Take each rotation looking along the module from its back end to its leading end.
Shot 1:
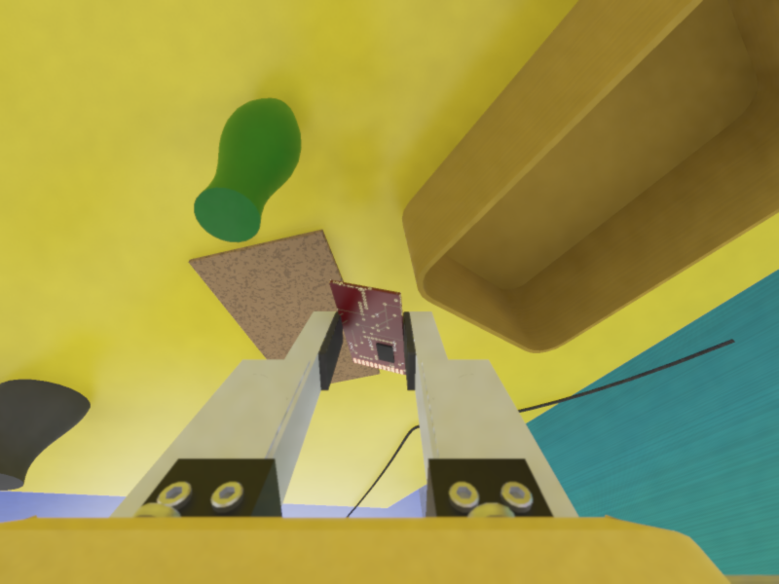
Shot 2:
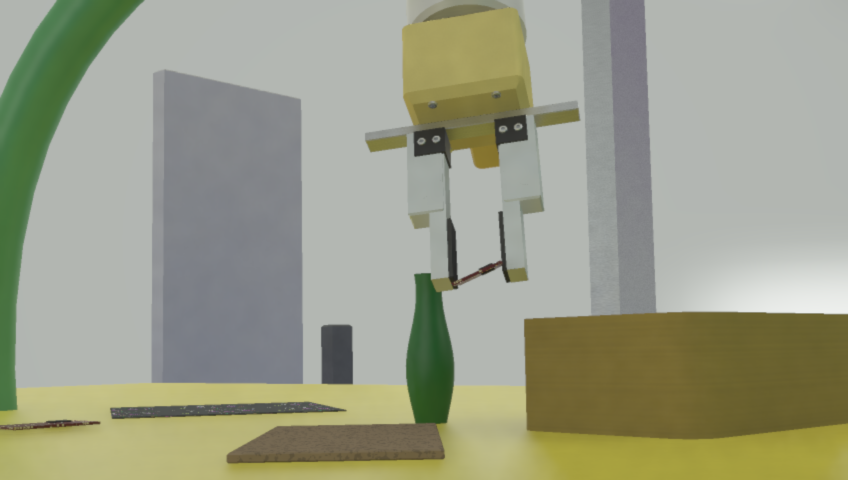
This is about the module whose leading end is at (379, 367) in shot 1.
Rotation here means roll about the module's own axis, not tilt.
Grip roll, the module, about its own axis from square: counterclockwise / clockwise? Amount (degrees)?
18° clockwise
